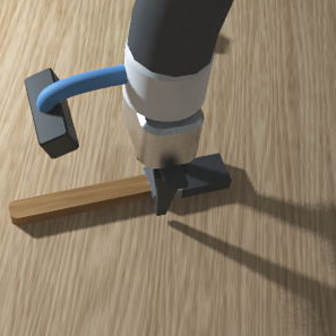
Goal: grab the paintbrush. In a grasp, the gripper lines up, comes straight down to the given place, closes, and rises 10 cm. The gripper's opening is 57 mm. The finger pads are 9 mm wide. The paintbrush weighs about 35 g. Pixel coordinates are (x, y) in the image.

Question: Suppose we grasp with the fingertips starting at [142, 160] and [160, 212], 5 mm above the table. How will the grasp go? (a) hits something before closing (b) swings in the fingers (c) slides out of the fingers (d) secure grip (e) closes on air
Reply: d
